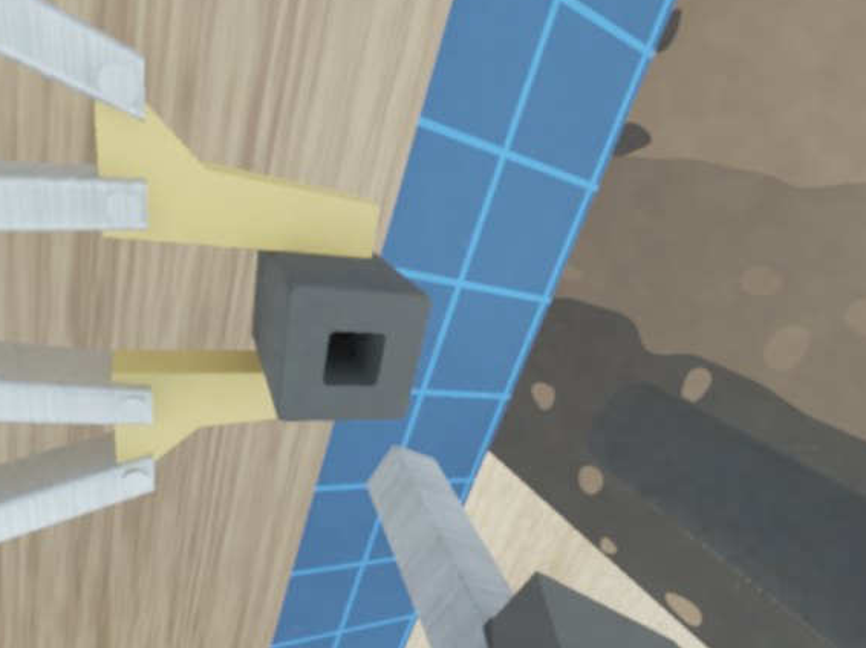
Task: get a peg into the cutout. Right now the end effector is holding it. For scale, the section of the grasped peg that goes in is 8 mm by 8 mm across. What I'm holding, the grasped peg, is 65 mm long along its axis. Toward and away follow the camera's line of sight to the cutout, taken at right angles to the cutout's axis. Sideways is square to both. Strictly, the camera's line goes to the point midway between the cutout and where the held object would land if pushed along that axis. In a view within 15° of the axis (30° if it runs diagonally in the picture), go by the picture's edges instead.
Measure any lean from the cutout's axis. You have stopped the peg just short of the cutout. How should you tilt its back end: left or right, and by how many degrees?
Right, 3.1°

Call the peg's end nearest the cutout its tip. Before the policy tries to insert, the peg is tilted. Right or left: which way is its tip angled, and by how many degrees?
Right, 3.1 degrees

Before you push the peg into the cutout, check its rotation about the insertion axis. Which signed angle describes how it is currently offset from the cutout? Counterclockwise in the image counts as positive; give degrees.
-21.4°

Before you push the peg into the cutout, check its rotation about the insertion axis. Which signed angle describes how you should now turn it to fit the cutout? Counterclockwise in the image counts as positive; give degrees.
+21.4°

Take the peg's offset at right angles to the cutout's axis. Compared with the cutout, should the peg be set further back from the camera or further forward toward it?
Further forward
